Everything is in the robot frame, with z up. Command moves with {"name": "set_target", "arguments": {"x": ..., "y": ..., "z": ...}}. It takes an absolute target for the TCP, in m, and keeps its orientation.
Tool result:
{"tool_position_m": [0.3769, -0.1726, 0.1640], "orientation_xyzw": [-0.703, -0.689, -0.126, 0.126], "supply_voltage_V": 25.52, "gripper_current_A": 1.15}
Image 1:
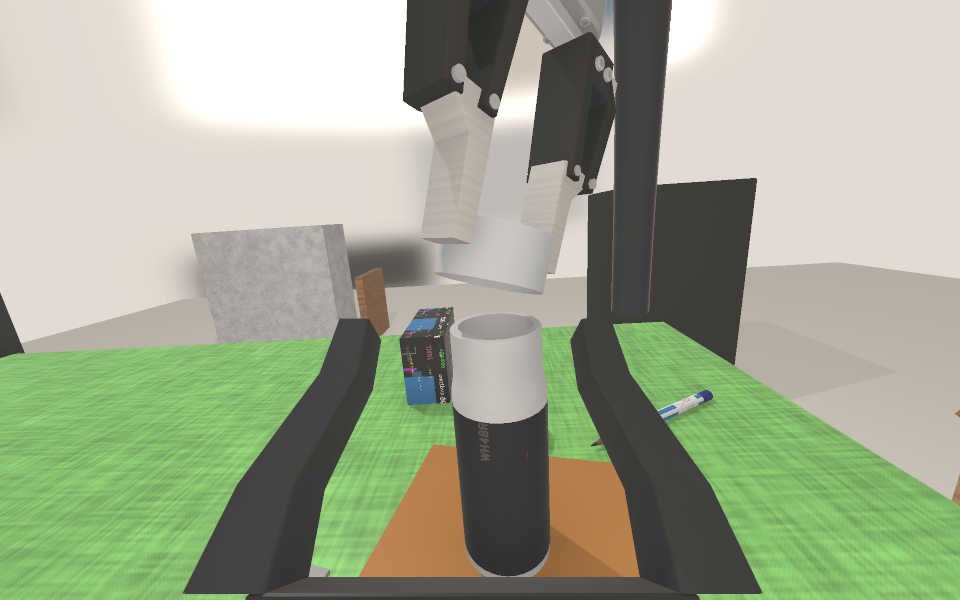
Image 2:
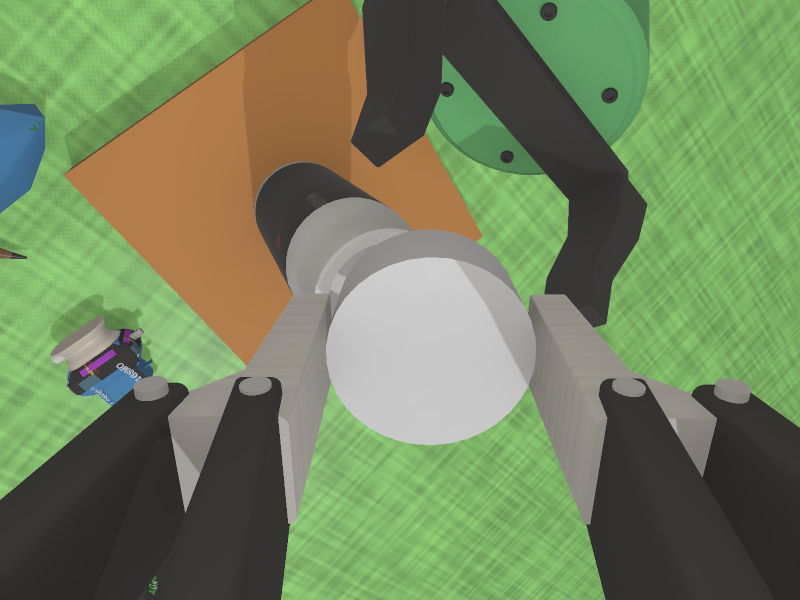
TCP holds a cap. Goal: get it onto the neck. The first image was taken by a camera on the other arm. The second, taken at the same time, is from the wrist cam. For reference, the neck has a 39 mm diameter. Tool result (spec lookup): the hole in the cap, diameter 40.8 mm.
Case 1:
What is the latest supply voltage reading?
25.52 V

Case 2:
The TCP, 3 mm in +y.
{"name": "set_target", "arguments": {"x": 0.3769, "y": -0.1696, "z": 0.1640}}
